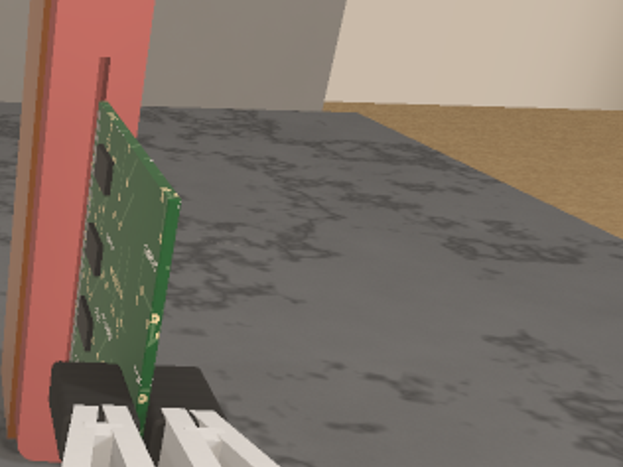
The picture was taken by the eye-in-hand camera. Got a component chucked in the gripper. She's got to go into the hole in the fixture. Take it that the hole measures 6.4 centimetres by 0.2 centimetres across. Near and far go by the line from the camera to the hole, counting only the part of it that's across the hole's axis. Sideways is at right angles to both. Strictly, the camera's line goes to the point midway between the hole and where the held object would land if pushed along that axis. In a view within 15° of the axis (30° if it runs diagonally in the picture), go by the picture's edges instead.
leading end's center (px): [83, 269]
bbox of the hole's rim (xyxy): [64, 61, 110, 368]
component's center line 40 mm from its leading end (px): [114, 360]
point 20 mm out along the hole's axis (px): [99, 261]
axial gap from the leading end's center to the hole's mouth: 0.71 cm
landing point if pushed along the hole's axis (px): [79, 256]
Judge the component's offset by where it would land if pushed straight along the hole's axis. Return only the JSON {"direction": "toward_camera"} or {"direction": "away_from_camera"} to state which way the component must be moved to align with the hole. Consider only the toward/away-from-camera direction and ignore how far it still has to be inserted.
{"direction": "toward_camera"}
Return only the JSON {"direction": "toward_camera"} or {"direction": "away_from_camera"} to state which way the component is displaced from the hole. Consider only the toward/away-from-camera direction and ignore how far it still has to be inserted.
{"direction": "away_from_camera"}
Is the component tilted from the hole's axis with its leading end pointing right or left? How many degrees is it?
0°
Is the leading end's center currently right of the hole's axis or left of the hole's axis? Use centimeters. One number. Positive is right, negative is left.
-0.32
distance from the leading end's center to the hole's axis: 0.64 cm
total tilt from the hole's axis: 0°
